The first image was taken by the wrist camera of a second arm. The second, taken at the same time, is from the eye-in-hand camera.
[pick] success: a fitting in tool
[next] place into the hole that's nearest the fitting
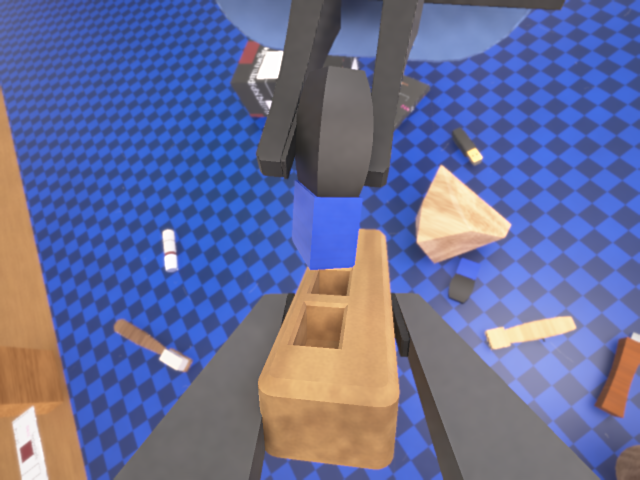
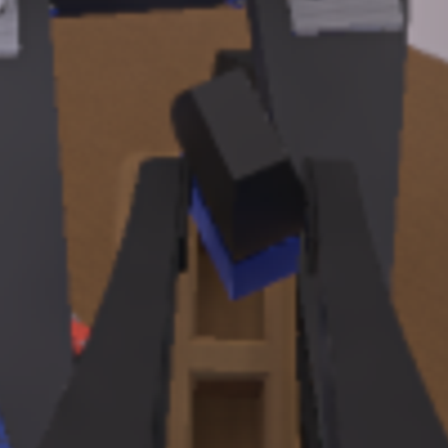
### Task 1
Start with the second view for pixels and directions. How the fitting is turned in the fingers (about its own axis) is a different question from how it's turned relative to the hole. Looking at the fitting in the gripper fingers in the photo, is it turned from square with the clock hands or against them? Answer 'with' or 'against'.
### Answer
against
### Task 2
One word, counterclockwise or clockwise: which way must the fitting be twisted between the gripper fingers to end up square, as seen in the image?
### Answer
clockwise
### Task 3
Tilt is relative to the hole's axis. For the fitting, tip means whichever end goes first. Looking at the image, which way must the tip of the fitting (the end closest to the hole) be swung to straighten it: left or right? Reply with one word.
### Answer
left
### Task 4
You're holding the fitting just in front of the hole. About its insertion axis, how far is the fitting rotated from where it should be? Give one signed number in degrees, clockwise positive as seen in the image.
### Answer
-25.1°
